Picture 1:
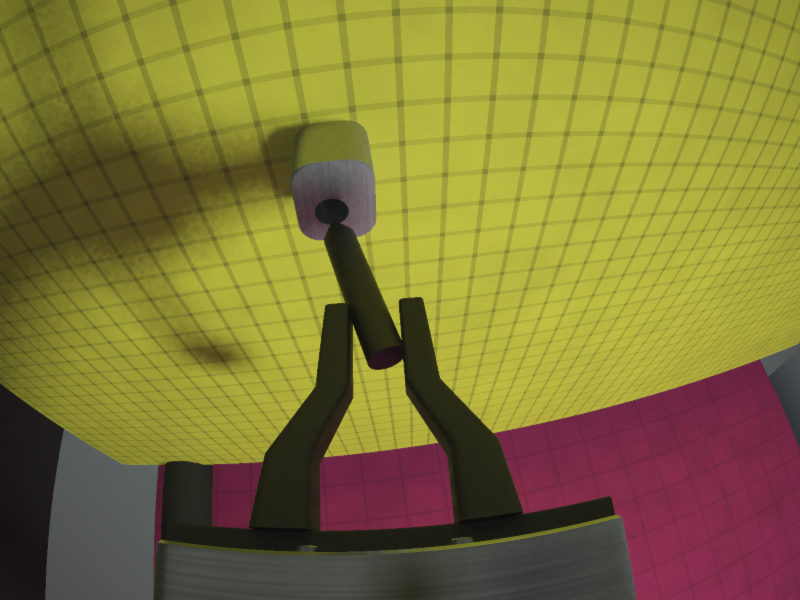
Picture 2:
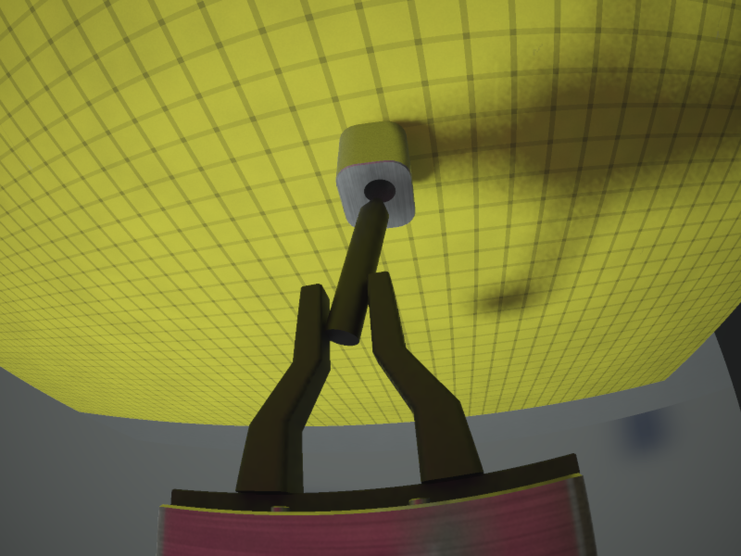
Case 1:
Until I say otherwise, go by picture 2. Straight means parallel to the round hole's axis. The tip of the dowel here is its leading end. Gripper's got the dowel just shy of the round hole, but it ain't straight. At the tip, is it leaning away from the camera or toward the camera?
Toward

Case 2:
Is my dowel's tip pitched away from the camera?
No.

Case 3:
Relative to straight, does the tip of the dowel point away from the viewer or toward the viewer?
toward

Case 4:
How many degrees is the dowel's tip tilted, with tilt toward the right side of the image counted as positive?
12°

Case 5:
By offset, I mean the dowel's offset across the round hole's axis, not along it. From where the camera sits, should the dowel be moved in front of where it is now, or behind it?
behind

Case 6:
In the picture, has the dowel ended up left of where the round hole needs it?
Yes

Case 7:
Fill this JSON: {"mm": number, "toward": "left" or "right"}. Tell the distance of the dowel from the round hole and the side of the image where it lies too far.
{"mm": 1.0, "toward": "left"}
